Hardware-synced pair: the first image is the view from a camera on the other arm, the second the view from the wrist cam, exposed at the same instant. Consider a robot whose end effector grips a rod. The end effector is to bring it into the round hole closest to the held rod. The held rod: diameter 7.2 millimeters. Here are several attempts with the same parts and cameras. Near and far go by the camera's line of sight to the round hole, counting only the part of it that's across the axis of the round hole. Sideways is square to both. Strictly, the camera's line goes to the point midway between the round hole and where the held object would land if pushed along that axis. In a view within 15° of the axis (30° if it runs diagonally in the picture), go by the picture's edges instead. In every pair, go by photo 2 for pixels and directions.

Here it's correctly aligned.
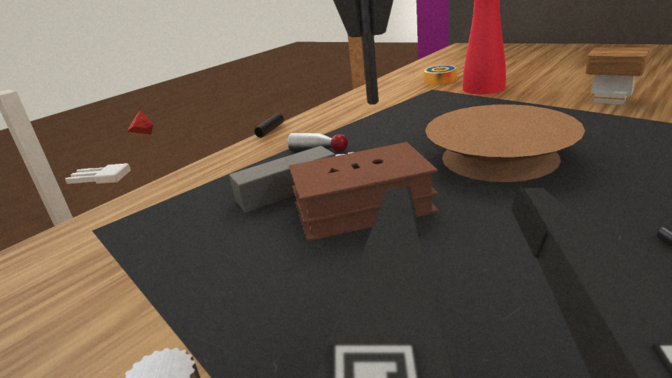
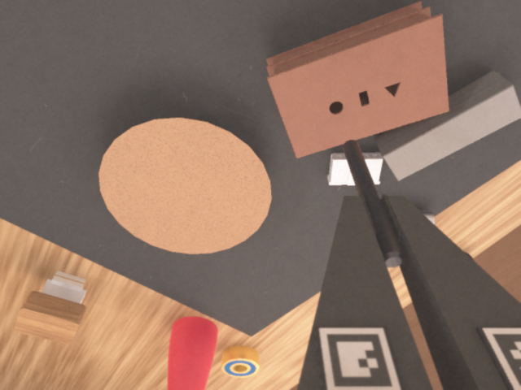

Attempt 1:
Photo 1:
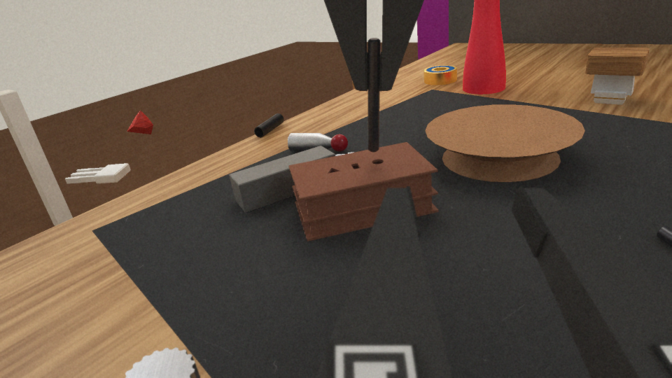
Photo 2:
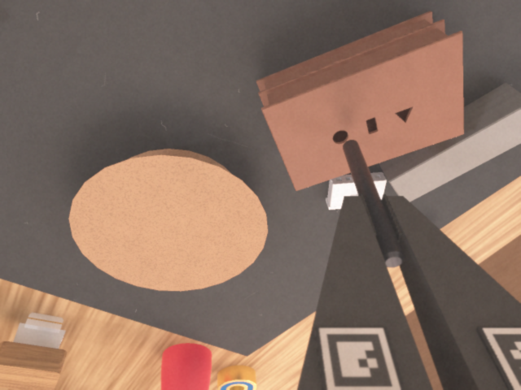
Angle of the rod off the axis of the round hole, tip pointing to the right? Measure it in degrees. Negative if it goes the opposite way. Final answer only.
+3
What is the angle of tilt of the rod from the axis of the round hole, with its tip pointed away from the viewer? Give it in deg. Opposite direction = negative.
+5

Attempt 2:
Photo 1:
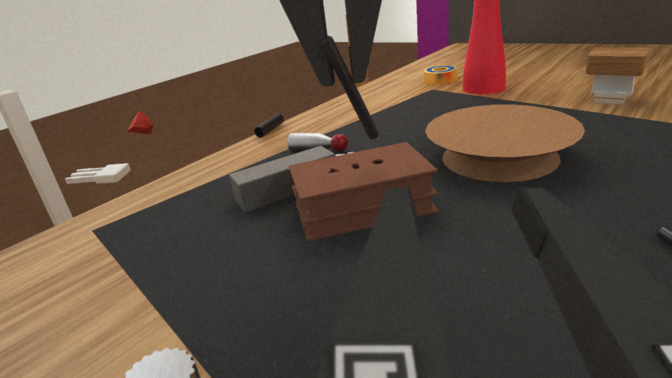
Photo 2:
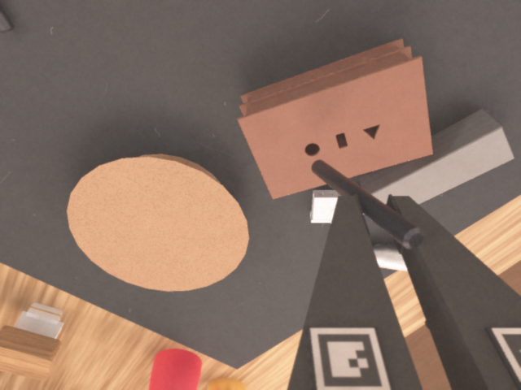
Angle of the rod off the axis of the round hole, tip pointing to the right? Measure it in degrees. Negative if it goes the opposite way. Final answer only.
-20
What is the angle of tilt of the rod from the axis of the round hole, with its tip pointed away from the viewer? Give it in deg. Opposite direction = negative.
+8

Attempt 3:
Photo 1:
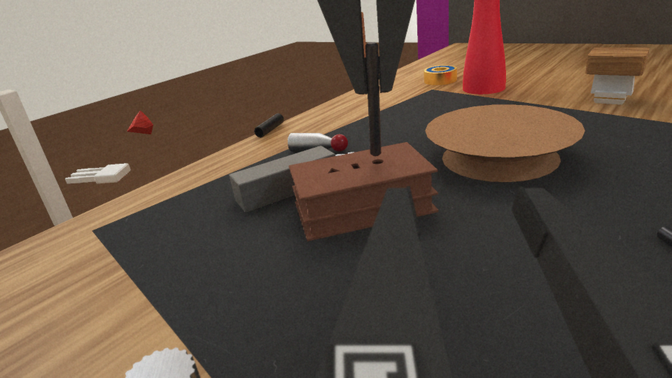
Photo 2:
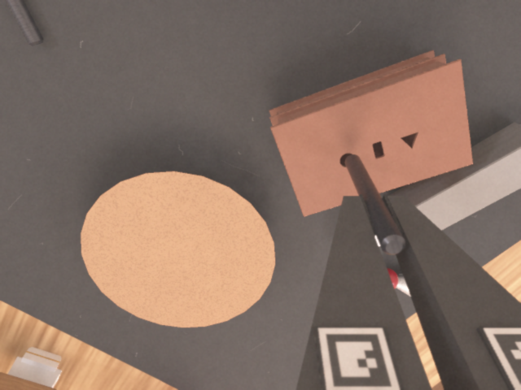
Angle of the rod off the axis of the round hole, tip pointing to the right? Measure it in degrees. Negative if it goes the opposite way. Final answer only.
+1
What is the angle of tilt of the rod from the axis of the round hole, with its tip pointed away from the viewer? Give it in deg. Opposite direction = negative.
+3

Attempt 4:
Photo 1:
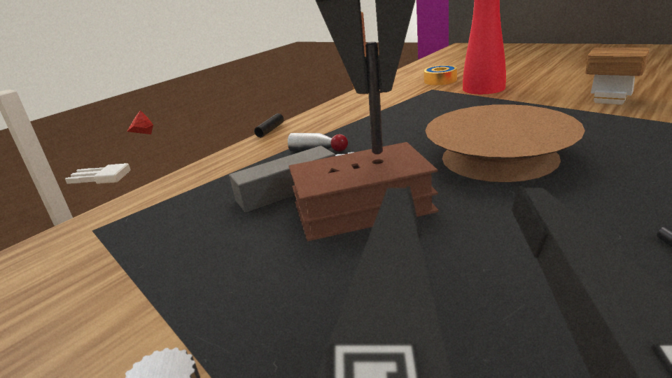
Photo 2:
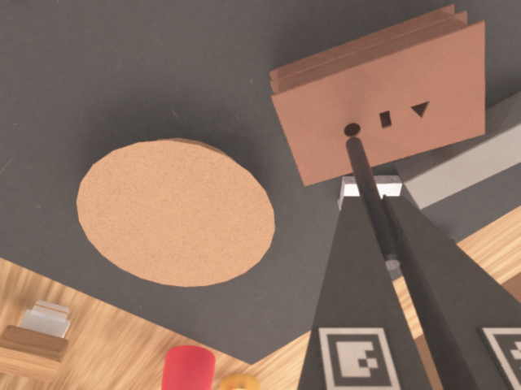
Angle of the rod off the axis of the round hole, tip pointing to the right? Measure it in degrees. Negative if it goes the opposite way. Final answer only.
+2
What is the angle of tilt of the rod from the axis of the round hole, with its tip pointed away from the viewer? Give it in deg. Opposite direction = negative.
-1
